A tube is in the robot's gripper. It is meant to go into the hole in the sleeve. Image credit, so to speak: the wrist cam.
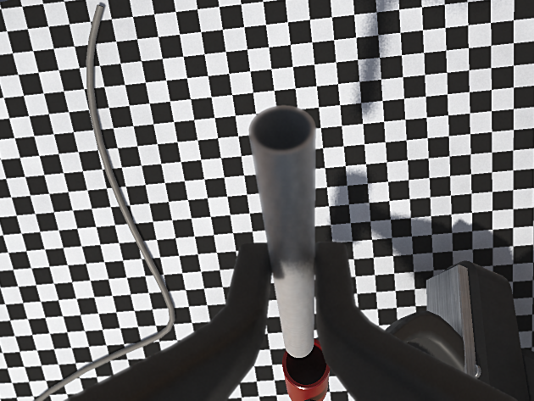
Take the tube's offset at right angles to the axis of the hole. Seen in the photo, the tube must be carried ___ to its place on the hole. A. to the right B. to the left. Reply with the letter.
A
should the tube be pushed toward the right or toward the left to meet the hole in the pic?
toward the right
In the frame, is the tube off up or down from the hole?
down
